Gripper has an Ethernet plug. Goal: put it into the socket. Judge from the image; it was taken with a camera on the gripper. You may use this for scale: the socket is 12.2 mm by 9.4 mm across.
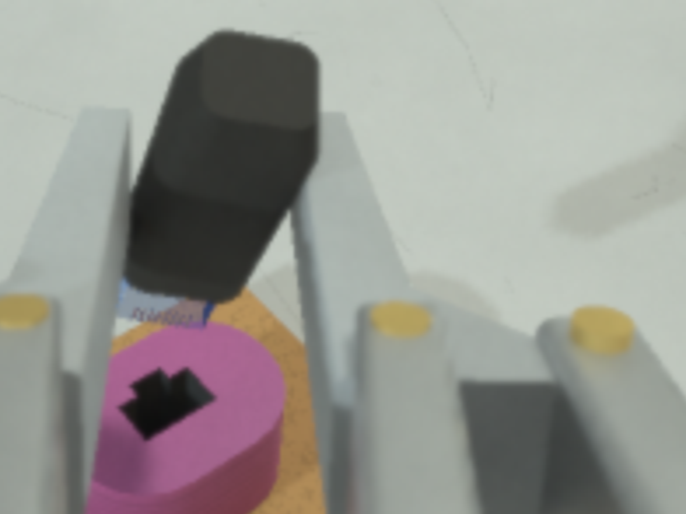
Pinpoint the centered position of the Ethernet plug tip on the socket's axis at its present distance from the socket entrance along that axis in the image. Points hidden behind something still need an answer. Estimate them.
[165, 307]
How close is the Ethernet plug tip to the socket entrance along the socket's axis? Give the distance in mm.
20.2 mm
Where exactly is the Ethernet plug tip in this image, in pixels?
[160, 301]
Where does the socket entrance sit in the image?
[167, 403]
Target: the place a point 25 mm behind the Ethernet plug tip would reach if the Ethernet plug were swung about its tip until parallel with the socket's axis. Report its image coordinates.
[157, 159]
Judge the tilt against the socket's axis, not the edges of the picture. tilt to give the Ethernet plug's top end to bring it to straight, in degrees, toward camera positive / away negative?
-17°
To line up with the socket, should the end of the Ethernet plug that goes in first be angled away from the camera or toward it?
toward
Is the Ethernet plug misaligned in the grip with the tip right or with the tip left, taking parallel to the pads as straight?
Left
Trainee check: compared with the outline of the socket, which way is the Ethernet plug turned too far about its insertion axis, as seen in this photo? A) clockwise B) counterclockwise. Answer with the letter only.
A
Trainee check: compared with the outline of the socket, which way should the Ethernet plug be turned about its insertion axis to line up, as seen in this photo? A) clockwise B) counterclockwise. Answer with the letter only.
B
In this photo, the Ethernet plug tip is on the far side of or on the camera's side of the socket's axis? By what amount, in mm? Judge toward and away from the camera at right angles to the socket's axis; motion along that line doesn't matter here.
1.1 mm to the far side
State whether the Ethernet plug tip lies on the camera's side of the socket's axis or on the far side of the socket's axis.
Far side
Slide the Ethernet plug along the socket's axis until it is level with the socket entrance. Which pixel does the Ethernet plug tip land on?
[162, 396]
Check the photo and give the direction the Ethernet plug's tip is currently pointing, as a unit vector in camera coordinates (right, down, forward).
[-0.20, 0.54, 0.82]
